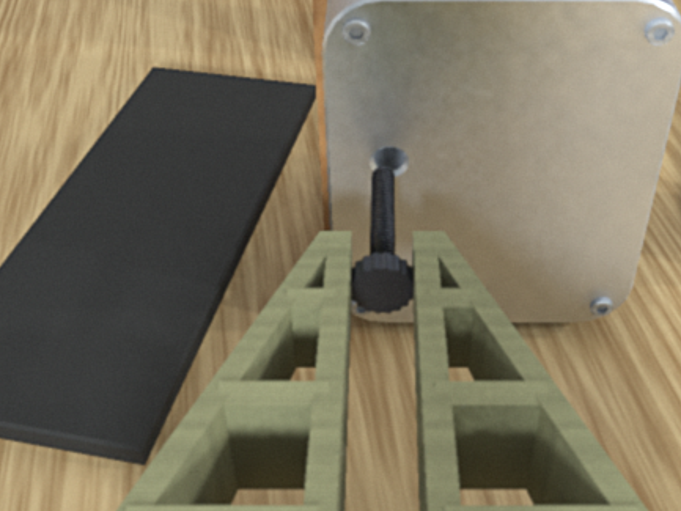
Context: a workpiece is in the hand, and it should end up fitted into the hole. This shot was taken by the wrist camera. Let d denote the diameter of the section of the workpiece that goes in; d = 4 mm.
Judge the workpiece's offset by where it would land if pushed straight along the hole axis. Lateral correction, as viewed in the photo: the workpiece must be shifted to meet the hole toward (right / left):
Right
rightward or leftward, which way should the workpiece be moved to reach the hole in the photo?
rightward
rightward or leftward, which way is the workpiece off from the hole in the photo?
leftward
